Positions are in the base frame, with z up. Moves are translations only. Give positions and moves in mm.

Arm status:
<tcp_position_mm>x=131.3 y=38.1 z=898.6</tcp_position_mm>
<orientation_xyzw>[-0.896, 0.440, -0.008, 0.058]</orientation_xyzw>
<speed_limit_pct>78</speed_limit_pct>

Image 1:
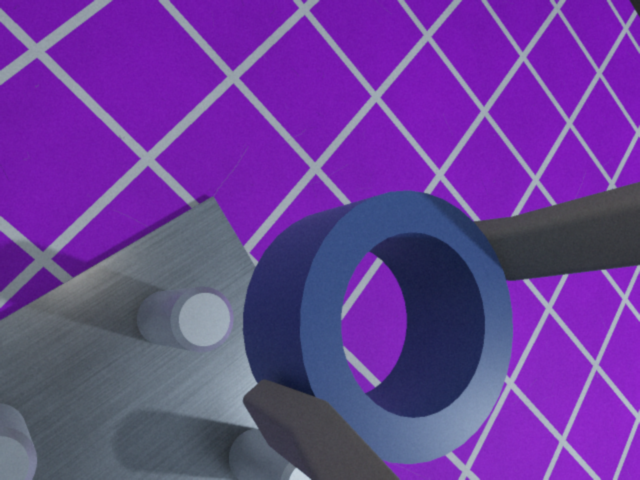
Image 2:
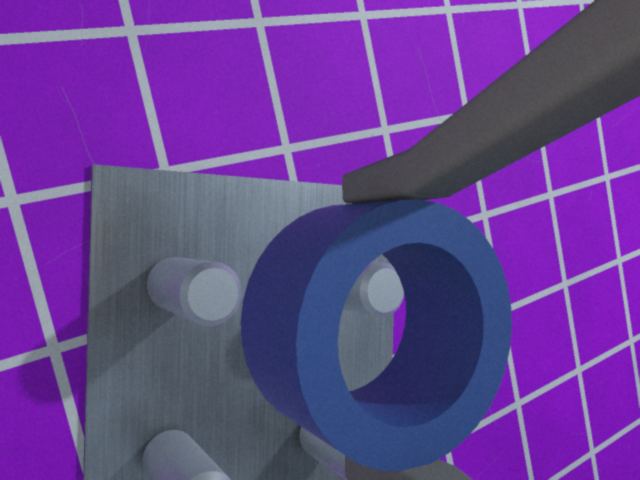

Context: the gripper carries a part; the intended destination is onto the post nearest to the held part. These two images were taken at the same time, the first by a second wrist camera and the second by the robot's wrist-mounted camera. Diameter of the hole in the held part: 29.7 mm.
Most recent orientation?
[-0.896, 0.440, -0.008, 0.058]
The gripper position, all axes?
x=131.3 y=38.1 z=898.6
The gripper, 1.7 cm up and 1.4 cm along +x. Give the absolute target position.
x=145.3 y=38.1 z=915.6
